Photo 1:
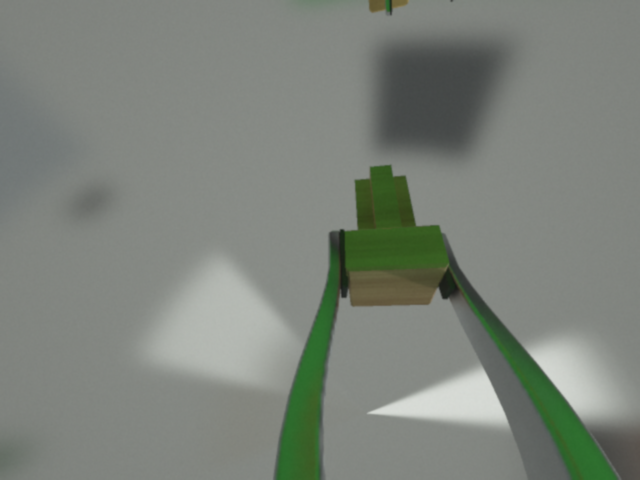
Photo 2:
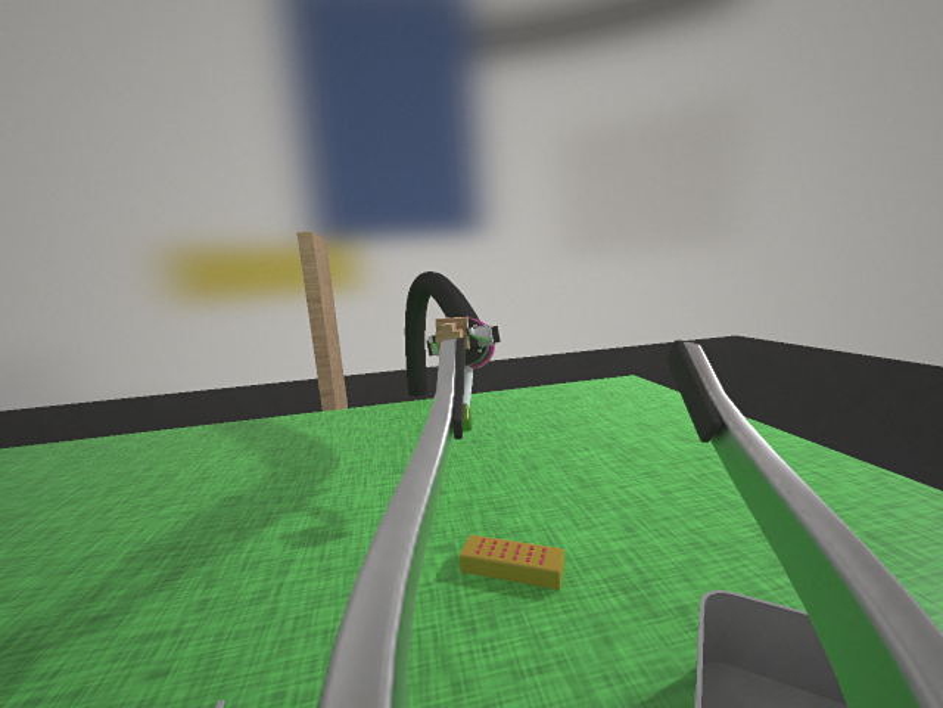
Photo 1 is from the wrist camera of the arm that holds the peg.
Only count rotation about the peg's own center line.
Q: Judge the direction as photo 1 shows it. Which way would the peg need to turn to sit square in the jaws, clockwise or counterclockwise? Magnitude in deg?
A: 8° clockwise

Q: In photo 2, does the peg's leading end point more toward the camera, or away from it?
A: Toward

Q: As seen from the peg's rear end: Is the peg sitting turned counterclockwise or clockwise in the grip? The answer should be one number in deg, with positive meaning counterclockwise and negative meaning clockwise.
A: +8
